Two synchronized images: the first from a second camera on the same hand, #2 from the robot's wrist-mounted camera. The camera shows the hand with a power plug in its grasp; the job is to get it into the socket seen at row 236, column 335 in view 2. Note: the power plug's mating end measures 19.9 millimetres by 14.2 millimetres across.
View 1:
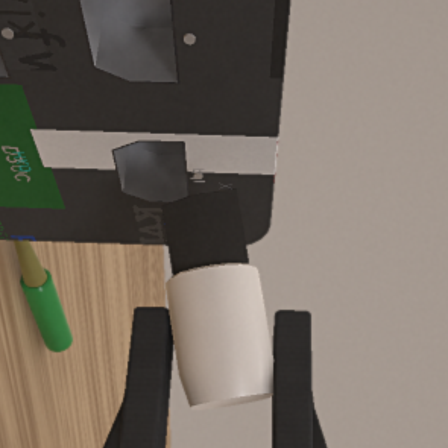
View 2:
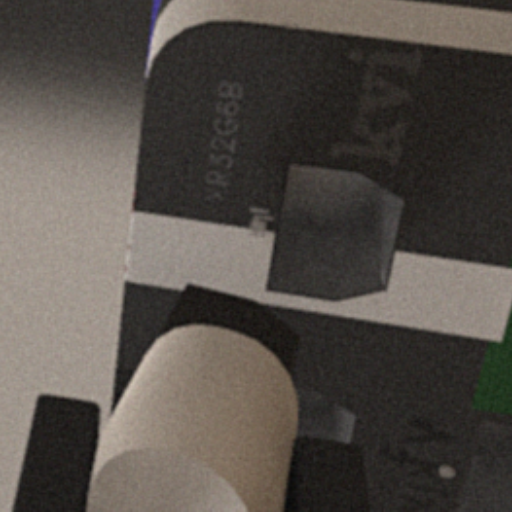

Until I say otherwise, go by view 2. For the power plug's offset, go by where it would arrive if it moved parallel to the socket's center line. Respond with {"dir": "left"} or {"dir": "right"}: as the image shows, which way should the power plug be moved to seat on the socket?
{"dir": "right"}
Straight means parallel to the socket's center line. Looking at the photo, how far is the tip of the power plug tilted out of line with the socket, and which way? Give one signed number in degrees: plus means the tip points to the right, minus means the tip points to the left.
8°
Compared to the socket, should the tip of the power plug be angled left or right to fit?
Left.
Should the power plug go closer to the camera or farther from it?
Closer
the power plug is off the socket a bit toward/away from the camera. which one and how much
away, 7.6 mm
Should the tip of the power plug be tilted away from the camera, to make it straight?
No
